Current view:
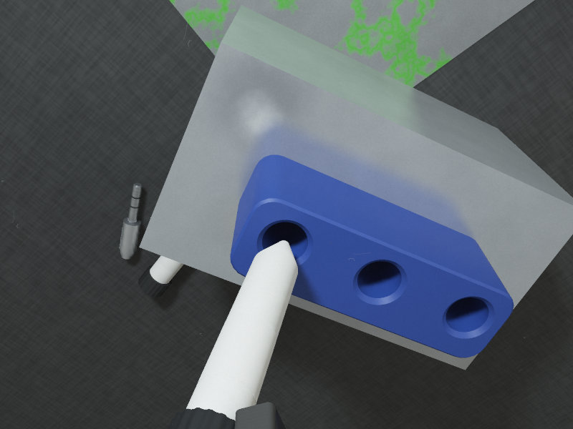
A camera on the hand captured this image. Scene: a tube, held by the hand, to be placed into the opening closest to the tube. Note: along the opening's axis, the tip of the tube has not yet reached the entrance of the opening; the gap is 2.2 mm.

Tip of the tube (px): x=284, y=245
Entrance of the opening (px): x=285, y=244
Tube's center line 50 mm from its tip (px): x=249, y=333
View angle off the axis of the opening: 30.0 deg
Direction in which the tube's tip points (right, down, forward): [0.21, -0.50, 0.84]
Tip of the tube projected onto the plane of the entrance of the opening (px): x=284, y=242
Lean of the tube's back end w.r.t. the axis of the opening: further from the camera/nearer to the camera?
Further
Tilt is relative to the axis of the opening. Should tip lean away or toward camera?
away
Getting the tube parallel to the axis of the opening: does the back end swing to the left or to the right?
Right
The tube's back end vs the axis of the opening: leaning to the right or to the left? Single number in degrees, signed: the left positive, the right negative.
12.3
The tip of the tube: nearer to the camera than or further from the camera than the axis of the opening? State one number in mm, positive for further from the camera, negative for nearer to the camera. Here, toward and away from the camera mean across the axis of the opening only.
-1
